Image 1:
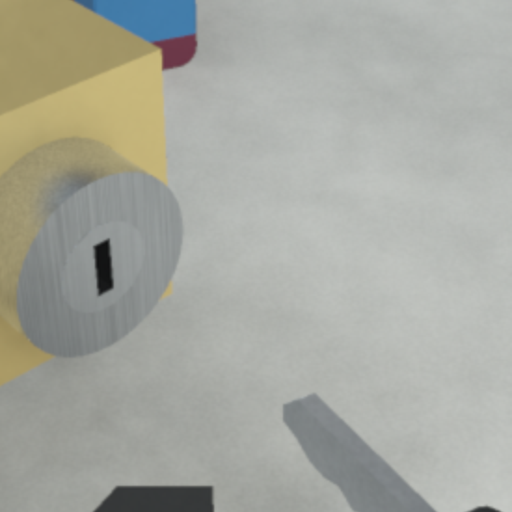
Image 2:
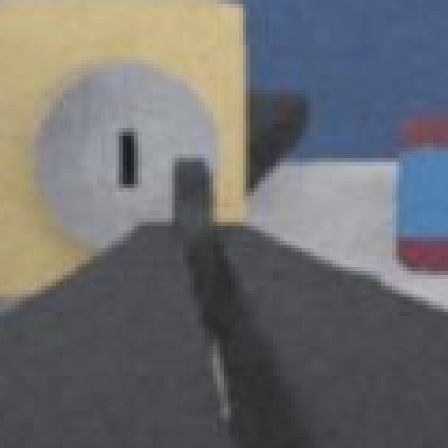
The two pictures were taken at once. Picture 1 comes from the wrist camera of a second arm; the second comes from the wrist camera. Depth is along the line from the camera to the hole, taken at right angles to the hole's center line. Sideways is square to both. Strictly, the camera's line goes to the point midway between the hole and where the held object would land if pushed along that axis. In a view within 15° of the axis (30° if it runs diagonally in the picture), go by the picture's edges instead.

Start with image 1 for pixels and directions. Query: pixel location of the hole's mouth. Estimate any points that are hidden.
[103, 267]

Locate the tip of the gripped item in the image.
[291, 408]

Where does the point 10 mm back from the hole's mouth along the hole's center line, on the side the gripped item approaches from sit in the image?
[147, 300]

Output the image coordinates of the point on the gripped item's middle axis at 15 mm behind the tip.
[364, 483]

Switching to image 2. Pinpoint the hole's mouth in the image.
[128, 159]

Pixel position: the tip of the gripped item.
[177, 207]

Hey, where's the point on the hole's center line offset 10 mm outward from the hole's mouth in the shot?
[139, 170]

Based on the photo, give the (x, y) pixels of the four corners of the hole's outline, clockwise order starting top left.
[118, 131], [136, 130], [138, 187], [120, 188]

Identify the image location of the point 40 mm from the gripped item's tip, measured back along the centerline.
[190, 273]

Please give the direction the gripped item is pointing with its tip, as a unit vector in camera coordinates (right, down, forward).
[0.00, -0.19, 0.98]

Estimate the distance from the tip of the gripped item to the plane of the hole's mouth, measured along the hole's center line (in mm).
38.7 mm

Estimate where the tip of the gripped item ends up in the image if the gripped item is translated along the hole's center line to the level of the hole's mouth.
[128, 159]

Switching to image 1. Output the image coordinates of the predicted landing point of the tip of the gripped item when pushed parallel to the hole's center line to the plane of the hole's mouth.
[103, 267]

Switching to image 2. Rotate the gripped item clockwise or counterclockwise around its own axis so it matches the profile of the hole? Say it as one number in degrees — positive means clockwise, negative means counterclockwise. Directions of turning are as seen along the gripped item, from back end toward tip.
-1.7

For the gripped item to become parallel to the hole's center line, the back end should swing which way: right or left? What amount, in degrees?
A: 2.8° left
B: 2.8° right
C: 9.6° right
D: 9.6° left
C

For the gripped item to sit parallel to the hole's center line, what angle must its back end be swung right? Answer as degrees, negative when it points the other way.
9.6

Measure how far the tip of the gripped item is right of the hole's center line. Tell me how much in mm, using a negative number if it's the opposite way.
0.0

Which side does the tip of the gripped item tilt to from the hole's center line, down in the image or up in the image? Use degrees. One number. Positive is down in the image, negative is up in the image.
1.2
